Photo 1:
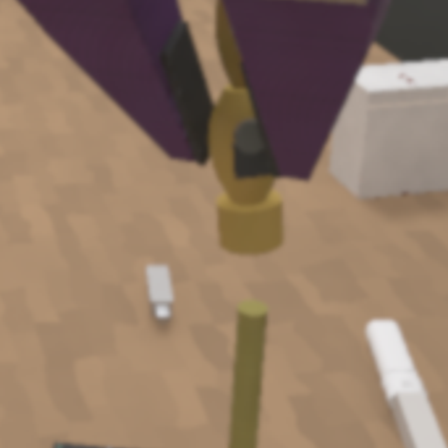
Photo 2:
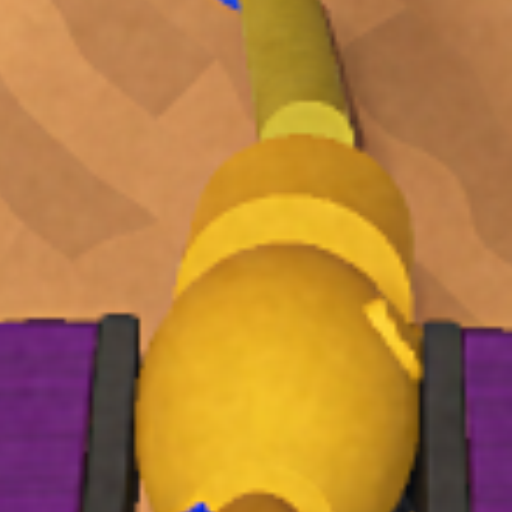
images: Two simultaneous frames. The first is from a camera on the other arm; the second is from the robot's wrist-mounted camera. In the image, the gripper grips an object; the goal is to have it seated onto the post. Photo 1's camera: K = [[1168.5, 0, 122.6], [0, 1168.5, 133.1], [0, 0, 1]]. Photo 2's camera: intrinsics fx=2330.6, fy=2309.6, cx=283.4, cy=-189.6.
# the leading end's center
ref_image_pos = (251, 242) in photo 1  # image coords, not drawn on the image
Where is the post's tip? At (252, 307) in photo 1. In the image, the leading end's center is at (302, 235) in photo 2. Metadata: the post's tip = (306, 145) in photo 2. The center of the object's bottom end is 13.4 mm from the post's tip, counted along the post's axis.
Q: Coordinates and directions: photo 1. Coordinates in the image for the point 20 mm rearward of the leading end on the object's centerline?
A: (245, 140)
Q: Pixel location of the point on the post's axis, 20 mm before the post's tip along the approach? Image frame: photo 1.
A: (259, 212)
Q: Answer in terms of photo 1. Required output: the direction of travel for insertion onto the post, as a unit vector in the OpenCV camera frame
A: [-0.02, 0.93, 0.38]
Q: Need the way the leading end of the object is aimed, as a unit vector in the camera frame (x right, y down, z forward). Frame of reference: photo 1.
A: [0.09, 0.95, 0.31]
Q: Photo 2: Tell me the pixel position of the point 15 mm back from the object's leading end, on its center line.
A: (284, 363)
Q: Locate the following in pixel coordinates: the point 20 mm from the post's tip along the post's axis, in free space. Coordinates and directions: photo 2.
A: (335, 292)
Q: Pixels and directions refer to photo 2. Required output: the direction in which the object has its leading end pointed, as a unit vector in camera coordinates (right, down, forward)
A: [0.07, -0.23, 0.97]
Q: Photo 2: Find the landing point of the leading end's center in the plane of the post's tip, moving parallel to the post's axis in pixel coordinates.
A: (286, 142)
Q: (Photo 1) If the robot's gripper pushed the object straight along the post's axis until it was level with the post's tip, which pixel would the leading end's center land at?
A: (247, 305)
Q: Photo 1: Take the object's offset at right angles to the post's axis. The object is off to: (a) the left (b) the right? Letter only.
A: a
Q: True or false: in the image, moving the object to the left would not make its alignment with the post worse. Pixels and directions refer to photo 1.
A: False
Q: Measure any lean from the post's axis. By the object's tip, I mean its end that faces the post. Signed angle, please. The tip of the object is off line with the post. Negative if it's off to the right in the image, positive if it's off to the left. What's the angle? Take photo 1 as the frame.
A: -7°
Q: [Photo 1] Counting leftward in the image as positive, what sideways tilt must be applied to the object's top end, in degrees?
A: -7°
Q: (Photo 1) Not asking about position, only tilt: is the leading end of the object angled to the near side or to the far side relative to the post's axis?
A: Near side
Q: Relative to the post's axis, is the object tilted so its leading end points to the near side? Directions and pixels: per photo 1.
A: Yes
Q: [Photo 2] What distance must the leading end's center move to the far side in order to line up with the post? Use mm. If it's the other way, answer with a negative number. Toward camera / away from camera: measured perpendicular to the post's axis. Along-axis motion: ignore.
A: +0.4
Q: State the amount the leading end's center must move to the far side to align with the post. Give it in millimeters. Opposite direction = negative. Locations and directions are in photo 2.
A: +0.4
